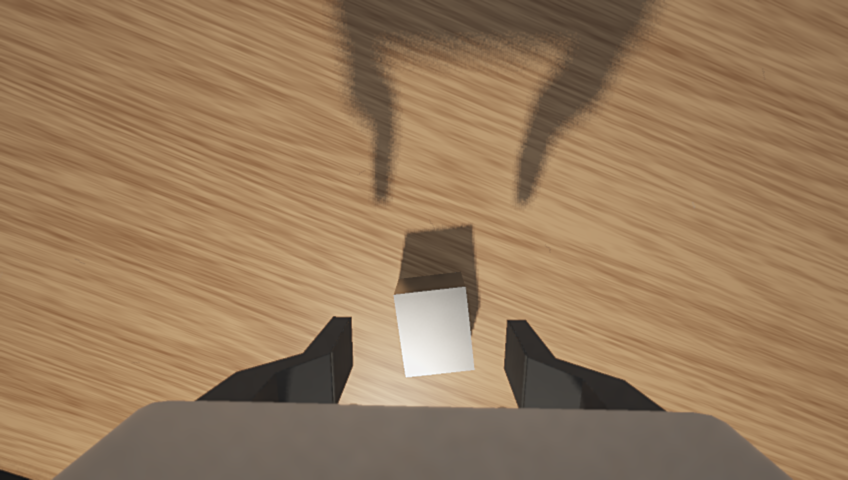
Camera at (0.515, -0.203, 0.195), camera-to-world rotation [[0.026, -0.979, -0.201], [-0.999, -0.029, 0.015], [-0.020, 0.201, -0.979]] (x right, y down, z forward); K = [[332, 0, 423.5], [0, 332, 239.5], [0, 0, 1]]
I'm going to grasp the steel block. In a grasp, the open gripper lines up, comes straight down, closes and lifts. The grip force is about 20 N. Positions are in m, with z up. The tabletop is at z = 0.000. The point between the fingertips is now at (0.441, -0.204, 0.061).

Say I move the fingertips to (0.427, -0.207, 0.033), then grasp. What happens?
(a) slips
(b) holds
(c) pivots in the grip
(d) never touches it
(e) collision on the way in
d

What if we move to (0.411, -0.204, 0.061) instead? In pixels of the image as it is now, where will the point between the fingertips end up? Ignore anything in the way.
(426, 403)

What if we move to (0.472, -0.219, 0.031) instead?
(458, 259)

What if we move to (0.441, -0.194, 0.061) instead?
(406, 342)

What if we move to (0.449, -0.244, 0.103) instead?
(557, 392)
